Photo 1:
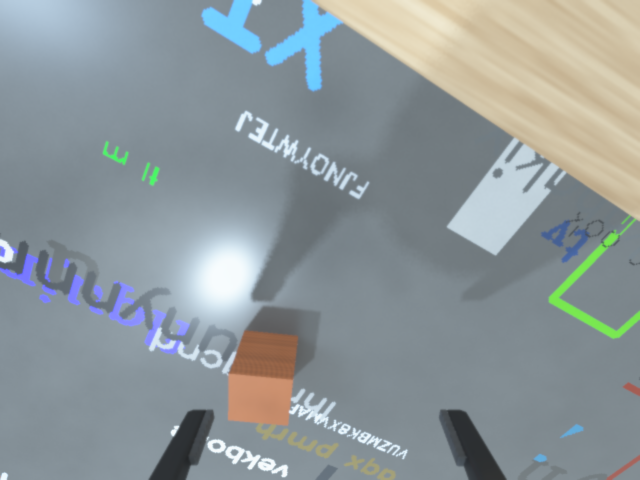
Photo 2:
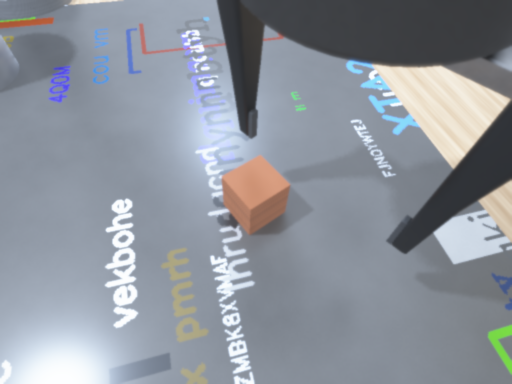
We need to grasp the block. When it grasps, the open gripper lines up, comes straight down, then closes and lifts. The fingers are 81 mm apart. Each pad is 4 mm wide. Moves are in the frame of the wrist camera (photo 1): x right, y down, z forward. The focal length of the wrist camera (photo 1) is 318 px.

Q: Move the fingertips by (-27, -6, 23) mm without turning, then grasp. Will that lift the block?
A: Yes

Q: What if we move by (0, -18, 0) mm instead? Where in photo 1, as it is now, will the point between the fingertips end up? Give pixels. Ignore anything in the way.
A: (326, 362)

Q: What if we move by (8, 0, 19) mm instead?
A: (343, 388)

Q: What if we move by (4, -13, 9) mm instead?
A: (334, 366)

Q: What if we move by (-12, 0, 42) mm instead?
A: (299, 366)

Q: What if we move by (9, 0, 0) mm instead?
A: (350, 413)

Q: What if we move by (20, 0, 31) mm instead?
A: (369, 376)
